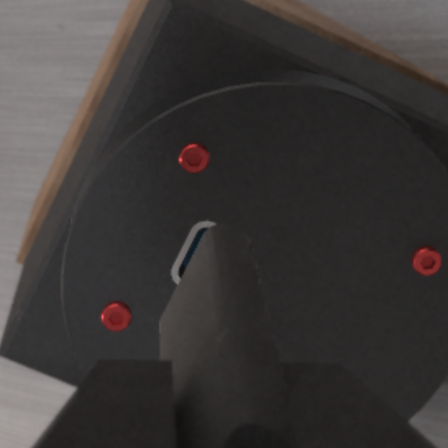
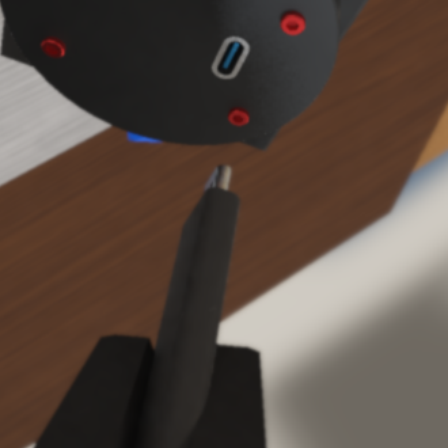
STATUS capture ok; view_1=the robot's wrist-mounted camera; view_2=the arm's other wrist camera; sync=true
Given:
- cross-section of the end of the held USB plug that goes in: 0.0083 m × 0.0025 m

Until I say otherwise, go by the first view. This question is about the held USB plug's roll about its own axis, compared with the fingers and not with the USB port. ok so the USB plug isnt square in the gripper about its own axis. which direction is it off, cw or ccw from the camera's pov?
cw
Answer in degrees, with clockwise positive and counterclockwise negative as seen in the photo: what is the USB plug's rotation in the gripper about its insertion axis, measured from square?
+24.2°
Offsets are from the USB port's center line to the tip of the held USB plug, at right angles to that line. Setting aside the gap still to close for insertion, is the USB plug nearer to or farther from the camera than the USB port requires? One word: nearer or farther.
nearer
